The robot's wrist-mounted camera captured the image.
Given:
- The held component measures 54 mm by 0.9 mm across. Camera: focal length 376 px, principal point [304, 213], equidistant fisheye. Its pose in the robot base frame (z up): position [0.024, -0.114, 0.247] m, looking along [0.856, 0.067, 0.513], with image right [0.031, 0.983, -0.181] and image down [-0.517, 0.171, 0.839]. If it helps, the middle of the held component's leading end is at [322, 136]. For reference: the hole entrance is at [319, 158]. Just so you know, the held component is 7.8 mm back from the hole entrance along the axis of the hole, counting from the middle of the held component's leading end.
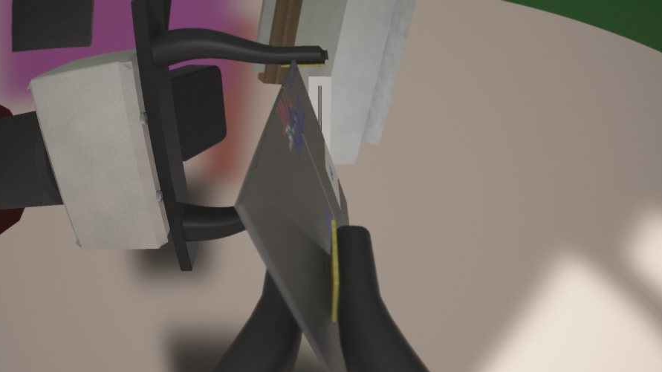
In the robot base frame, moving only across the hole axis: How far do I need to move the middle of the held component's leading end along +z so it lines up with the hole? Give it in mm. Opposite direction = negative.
12
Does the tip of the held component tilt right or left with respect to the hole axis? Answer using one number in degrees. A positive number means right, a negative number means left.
0
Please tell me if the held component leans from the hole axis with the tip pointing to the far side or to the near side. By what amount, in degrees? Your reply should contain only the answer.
0°
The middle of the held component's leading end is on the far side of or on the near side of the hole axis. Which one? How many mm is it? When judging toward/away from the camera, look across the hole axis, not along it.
12 mm to the near side
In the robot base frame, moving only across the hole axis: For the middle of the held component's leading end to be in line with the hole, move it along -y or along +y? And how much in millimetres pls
2 mm +y
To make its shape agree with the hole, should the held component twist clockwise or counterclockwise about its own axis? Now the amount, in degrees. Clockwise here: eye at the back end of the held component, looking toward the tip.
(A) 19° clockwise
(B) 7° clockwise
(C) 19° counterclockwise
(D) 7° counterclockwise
A
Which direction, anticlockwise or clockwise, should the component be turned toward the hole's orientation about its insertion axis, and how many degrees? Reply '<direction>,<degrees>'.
clockwise,19
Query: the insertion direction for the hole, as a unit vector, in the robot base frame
[1.00, 0.00, -0.03]
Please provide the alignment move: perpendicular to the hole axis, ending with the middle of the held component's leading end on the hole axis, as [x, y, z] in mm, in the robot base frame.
[0.3, 1.6, 11.8]
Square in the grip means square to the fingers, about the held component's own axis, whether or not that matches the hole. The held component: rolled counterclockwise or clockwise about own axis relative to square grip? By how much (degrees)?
19° counterclockwise
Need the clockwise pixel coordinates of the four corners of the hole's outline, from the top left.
[318, 88], [321, 88], [320, 219], [317, 219]
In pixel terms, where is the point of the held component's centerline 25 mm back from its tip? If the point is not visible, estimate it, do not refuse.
[322, 168]
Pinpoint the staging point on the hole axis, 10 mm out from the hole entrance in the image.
[319, 171]
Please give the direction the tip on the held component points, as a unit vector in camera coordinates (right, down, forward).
[0.04, -0.54, 0.84]
